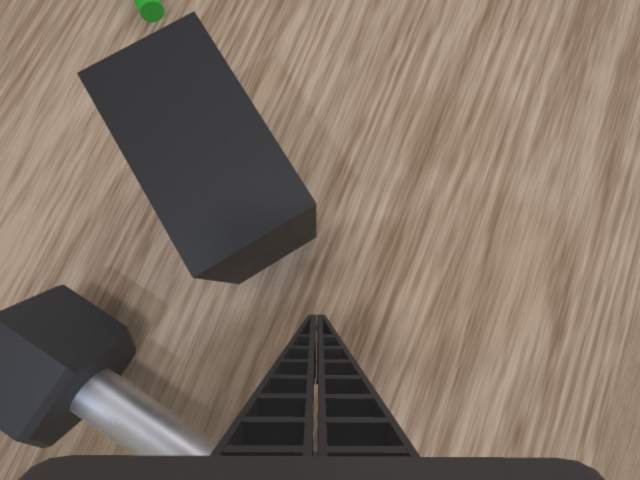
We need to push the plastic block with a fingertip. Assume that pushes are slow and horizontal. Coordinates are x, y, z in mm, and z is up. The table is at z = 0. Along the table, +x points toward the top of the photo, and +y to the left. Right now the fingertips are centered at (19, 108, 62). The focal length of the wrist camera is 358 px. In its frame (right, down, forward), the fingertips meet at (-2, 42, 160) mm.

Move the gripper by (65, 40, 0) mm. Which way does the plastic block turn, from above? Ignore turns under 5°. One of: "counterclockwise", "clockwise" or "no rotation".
no rotation

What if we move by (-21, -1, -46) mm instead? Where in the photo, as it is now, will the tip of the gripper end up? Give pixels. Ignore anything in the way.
(318, 362)

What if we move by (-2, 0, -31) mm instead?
(316, 331)

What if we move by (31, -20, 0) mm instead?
(360, 264)

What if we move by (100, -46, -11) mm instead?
(403, 134)
